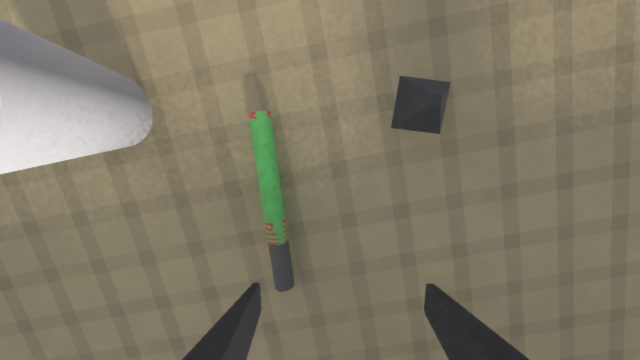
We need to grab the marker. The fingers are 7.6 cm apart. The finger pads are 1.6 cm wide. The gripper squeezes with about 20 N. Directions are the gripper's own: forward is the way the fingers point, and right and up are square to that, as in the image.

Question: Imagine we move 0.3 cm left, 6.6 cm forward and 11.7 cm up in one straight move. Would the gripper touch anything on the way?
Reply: No.

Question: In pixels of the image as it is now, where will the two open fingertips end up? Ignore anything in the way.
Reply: [272, 67] and [390, 67]
